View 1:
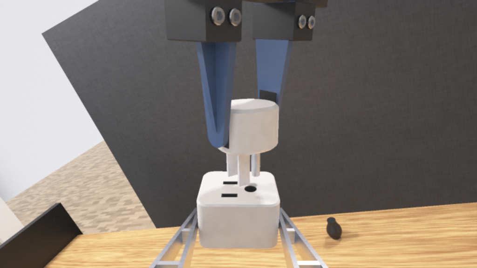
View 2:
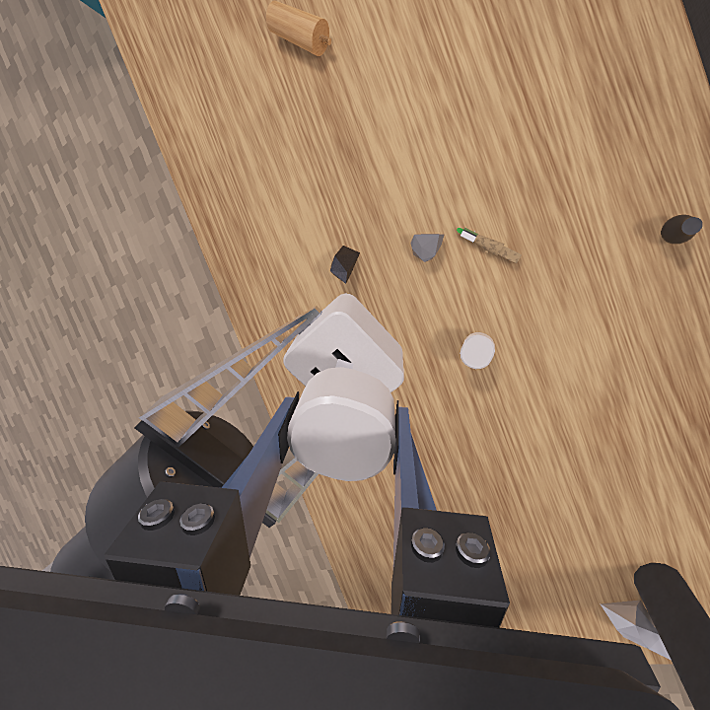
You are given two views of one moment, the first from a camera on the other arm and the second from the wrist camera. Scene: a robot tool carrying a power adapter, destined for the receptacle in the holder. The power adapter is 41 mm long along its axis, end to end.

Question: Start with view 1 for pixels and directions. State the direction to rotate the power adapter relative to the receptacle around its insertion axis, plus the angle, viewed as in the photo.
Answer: clockwise, 29°

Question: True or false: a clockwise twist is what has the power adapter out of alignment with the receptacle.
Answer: False

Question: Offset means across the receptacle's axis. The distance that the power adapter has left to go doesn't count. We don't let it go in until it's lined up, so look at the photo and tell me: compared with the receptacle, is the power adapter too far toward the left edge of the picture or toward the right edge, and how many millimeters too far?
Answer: Toward the right edge, 3.7 mm

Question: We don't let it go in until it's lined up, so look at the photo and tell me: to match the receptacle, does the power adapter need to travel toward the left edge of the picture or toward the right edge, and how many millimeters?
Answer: Toward the left edge, 3.7 mm

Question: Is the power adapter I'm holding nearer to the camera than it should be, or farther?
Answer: It's farther than it should be.

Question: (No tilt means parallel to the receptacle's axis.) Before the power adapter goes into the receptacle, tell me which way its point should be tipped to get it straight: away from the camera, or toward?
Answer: Away

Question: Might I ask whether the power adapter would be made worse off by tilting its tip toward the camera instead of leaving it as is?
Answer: Yes

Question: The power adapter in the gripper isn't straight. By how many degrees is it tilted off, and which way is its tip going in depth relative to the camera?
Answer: 2°, tip toward the camera
